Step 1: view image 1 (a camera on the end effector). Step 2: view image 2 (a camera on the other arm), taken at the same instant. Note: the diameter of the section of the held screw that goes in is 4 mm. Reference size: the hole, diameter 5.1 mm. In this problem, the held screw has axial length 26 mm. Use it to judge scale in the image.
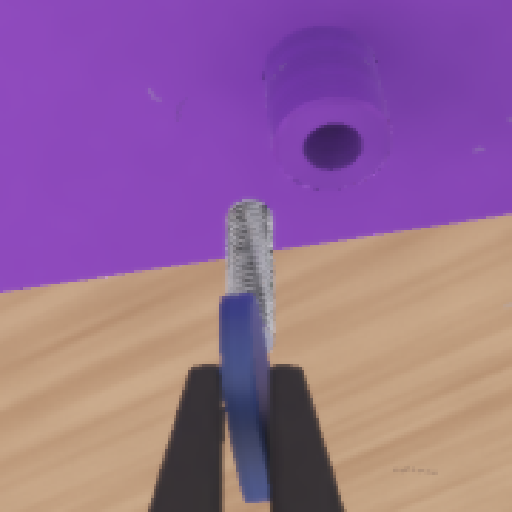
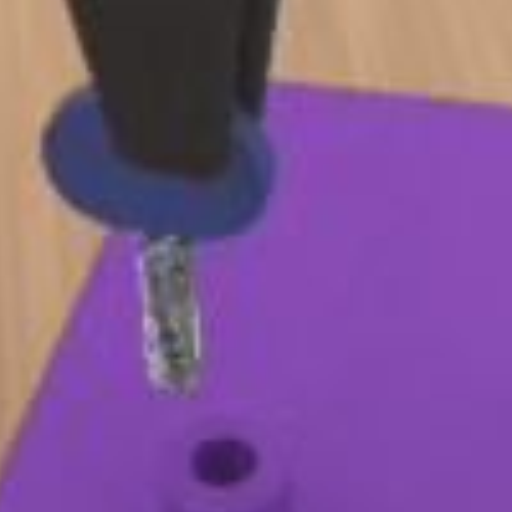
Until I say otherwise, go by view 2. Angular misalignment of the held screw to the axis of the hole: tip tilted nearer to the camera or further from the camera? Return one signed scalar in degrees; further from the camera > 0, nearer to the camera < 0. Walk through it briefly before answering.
Tip at (174, 374)
10 mm back along its center line: (166, 271)
If it were straight, that would be at (161, 277)
The difference has a component of 5.6 px further from the camera
At about 9.06 px/mm, that's 5.6 / 9.06 = 0.6 mm
Its tail end leans asin(0.6 / 10) = 3° that way, so its tip points nearer to the camera
So: -3
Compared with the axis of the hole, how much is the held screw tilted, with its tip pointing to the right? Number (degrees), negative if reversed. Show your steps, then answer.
Tip at (174, 374)
10 mm back along its center line: (166, 271)
If it were straight, that would be at (161, 277)
The difference has a component of 5.5 px to the right
At about 13.76 px/mm, that's 5.5 / 13.76 = 0.4 mm
Its tail end leans asin(0.4 / 10) = 2° that way, so its tip points to the left
So: -2
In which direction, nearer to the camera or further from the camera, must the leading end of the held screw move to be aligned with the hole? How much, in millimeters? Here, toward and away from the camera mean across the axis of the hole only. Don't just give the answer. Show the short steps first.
View 2: tip at (174, 374), hole at (223, 461)
View 1: tip at (249, 215), hole at (333, 146)
Let g be the gap along the axis, d the offset away from view 2's camera, and s the offset to the right in view 2
s ≈ -2.8 mm
In view 2 it looks 7.0 mm out along the axis: 0.69 g + 0.73 d + 0.01 s = 7.0
In view 1 it looks -8.0 mm across the axis (right is positive): -0.95 d - 0.32 s = -8.0
Solving: g = 0.3 mm, d = 9.4 mm
So: Nearer, 9.4 mm
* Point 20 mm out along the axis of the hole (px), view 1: (365, 325)
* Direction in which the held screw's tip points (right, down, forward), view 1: [0.01, -0.52, 0.86]
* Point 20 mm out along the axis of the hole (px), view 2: (199, 258)
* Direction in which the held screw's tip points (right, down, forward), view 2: [-0.03, 0.77, 0.63]
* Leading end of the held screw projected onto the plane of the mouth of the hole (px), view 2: (175, 377)
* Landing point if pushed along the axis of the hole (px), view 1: (249, 213)
